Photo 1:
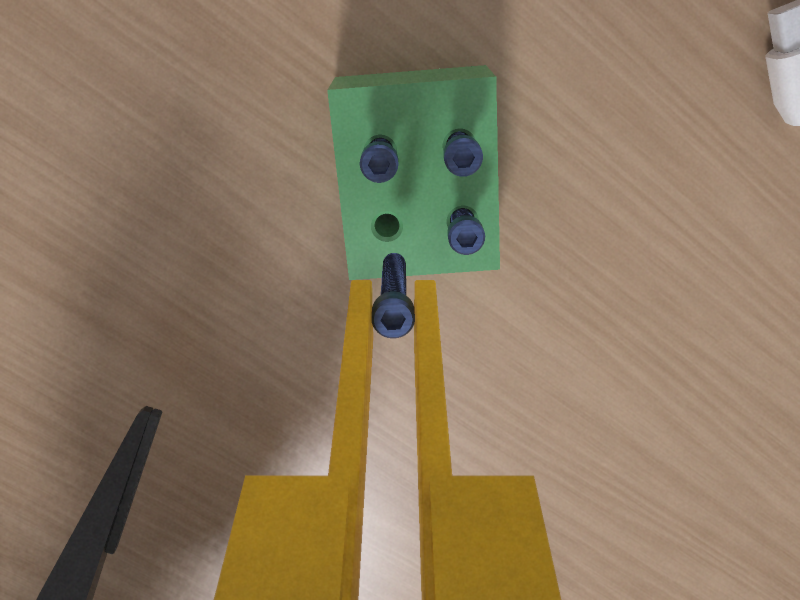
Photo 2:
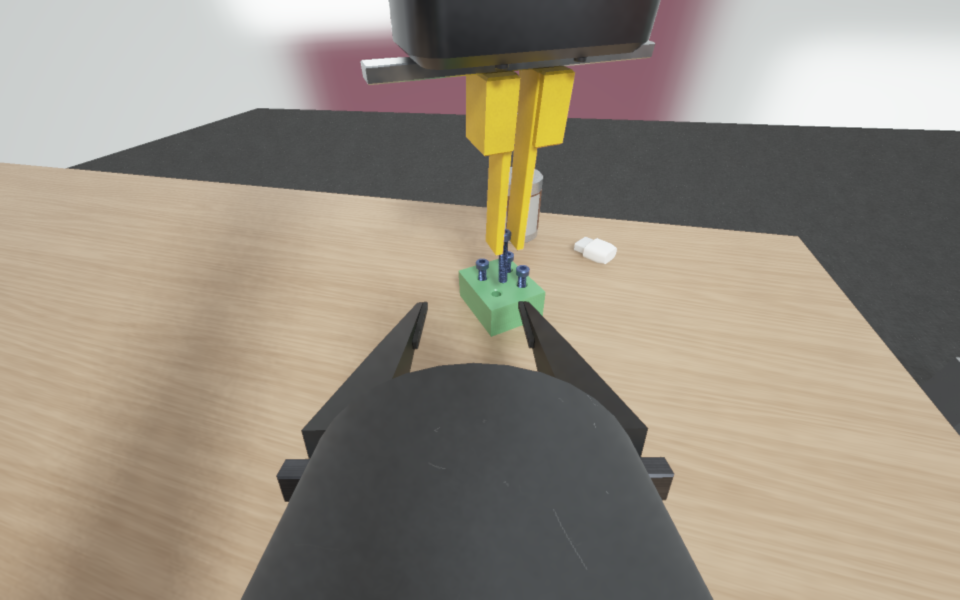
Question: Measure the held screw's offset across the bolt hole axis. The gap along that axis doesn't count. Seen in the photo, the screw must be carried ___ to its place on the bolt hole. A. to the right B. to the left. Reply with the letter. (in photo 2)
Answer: B
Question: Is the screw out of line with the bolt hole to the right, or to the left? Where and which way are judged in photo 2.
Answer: right
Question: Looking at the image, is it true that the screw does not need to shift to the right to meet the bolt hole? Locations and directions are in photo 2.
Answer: Yes
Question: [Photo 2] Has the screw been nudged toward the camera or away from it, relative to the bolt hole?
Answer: Toward it
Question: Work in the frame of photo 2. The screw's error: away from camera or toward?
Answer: Toward the camera.
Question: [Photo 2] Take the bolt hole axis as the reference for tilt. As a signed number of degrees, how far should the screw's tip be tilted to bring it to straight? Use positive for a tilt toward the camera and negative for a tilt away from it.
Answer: -2°
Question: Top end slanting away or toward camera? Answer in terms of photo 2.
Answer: away
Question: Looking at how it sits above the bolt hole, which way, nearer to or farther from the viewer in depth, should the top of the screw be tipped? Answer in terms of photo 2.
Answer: Toward the viewer
